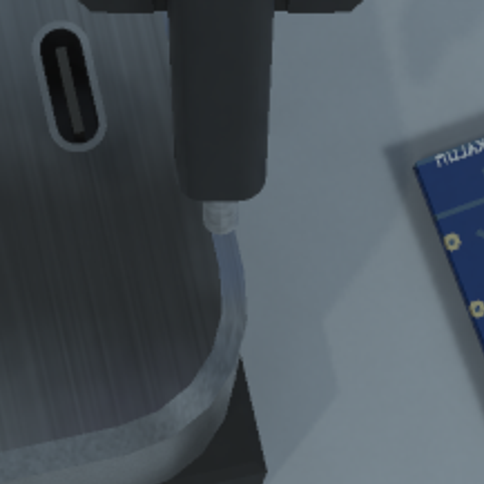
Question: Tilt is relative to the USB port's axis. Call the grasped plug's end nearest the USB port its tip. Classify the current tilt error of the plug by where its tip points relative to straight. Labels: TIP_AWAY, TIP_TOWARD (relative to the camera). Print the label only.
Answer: TIP_TOWARD
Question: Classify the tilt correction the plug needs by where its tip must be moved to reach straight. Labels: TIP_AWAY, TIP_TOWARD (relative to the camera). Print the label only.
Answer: TIP_AWAY
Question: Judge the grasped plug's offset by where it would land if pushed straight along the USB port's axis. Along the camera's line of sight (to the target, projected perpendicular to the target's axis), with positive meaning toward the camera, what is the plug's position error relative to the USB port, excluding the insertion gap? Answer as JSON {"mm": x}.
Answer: {"mm": 9}
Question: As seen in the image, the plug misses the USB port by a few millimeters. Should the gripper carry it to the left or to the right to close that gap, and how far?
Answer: To the left, 11 mm
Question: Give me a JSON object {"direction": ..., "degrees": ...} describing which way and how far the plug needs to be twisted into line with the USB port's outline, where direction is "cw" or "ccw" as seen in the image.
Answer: {"direction": "ccw", "degrees": 13}
